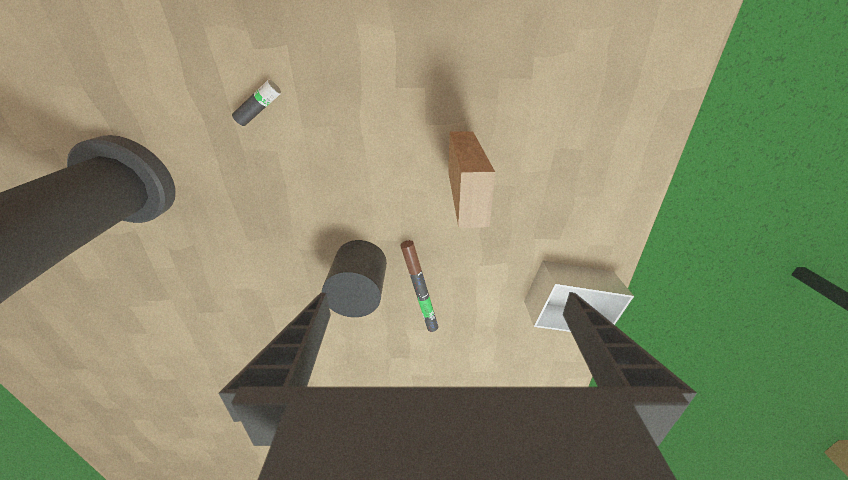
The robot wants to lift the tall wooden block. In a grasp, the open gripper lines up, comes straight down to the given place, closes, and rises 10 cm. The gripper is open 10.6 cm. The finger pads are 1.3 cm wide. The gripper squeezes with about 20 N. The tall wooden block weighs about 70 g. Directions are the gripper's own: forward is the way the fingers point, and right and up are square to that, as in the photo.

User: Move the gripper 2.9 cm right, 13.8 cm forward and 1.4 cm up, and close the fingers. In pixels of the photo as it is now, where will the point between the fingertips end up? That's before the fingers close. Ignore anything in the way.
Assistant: (473, 169)

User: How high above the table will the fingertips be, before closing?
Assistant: 8.2 cm

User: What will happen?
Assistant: It's held firmly, and lifts cleanly.
